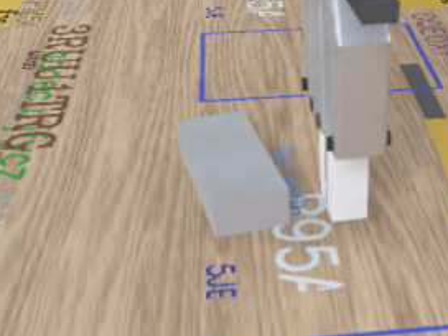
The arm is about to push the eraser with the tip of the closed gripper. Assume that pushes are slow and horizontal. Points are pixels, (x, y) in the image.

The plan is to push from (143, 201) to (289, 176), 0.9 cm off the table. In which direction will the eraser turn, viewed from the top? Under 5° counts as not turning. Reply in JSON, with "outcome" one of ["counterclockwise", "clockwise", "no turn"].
{"outcome": "counterclockwise"}
